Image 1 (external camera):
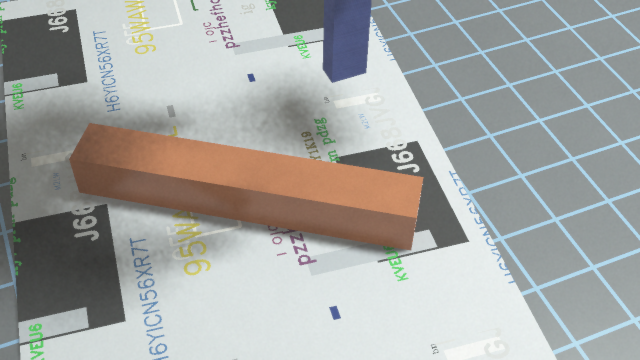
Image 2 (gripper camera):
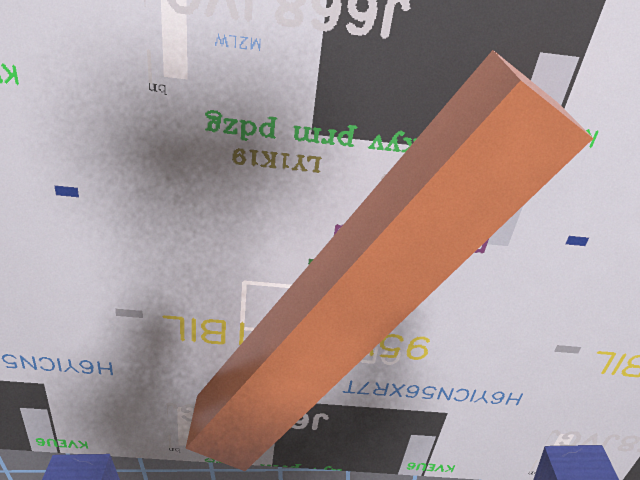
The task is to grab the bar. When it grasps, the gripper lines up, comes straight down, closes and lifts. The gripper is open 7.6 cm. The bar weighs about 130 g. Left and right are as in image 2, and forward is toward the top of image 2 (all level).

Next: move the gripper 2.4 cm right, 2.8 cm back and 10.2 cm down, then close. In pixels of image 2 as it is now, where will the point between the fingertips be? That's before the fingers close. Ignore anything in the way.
(388, 264)

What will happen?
It's held firmly, and lifts cleanly.

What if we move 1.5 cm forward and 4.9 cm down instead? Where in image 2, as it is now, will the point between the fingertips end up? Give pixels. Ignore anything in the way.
(324, 254)

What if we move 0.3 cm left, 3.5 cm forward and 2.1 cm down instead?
(312, 257)

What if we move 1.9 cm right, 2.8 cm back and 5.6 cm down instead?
(388, 357)
